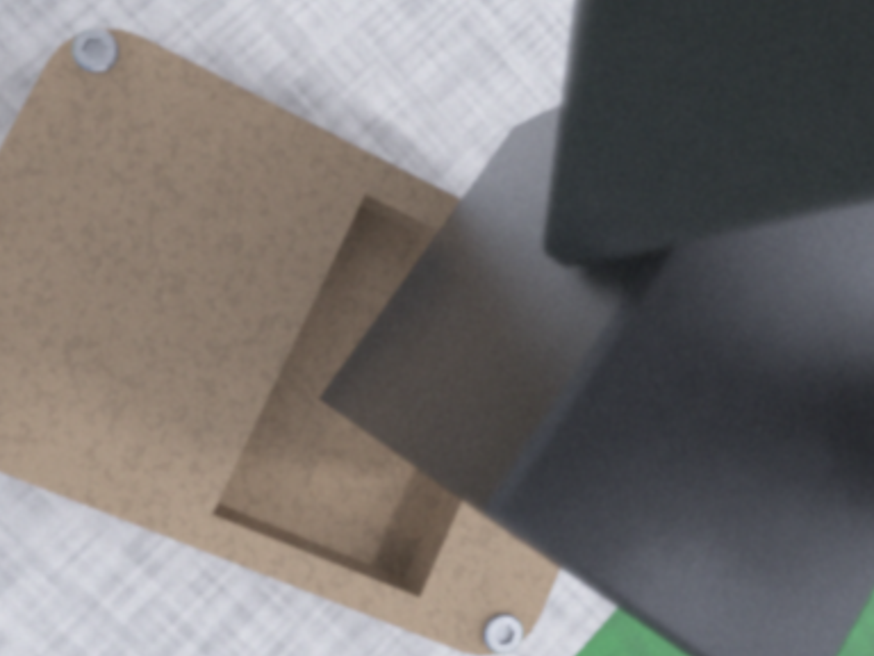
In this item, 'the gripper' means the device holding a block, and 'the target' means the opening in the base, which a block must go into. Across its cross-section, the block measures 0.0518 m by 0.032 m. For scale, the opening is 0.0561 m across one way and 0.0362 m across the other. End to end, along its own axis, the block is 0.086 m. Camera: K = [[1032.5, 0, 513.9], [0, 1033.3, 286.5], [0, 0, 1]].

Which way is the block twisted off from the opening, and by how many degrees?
Clockwise, 11°
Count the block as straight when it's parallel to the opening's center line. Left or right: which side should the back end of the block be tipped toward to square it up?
Left
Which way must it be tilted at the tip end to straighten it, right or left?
right
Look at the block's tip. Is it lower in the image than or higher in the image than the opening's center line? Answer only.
higher
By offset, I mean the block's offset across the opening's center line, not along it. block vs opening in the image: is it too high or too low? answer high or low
high
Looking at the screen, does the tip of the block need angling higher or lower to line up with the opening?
Lower
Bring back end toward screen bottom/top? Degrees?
Toward screen top, 2°
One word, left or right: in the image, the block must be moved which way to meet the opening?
left
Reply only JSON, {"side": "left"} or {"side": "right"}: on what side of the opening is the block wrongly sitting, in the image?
{"side": "right"}
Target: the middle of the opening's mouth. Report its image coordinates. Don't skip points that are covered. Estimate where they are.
(392, 395)
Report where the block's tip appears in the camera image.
(497, 318)
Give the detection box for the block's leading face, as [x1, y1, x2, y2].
[325, 134, 652, 505]
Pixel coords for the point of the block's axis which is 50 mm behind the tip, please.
(632, 329)
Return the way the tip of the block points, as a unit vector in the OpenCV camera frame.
[-0.32, 0.01, 0.95]
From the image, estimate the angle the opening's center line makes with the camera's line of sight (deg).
10°
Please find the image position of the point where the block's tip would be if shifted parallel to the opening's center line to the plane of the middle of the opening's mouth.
(480, 319)
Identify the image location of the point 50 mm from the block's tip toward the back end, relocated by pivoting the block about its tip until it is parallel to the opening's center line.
(617, 317)
